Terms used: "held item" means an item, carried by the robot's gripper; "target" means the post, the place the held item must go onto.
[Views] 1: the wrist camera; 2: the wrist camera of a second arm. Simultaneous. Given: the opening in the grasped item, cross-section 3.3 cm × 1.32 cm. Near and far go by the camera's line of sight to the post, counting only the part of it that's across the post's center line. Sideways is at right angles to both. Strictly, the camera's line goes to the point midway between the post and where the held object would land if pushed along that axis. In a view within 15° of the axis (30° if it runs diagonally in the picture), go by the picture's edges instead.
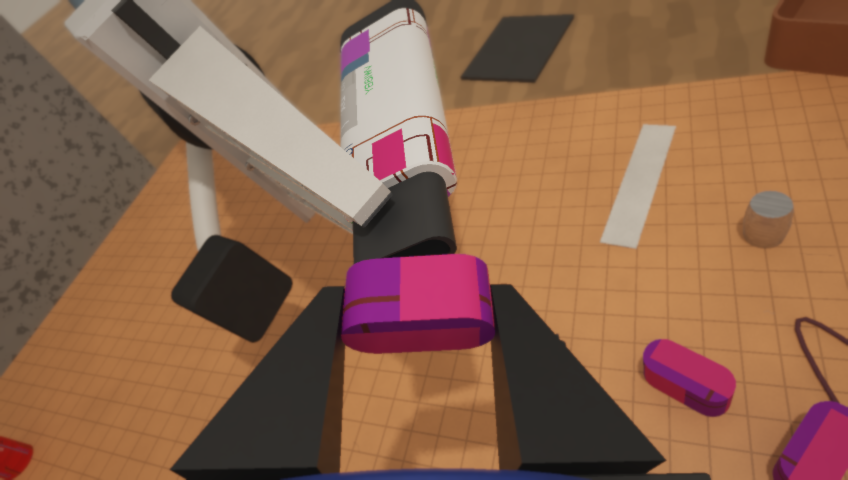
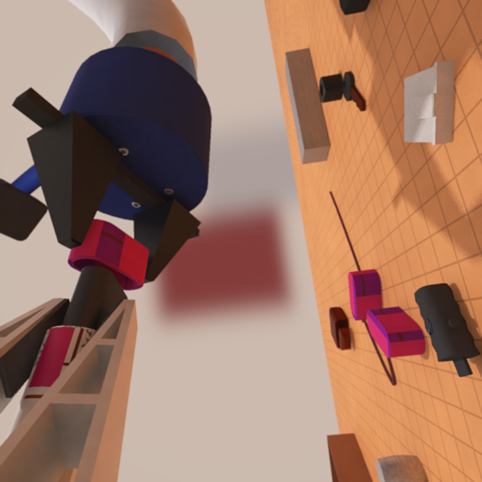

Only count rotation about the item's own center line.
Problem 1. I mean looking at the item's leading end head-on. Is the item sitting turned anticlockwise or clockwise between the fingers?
Clockwise

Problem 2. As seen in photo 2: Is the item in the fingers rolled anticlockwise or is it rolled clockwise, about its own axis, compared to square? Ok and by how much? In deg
Clockwise, 5 degrees
